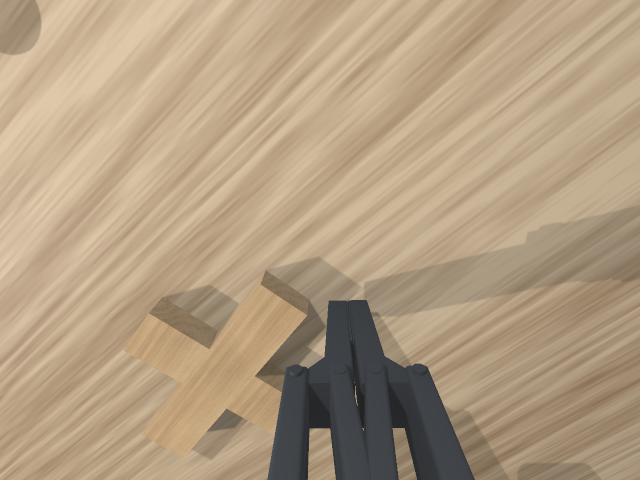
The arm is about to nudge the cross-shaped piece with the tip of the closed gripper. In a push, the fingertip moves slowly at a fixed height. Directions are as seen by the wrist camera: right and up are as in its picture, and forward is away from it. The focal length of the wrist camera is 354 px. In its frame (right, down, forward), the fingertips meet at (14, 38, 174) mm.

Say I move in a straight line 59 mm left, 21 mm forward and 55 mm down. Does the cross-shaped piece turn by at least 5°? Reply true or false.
true
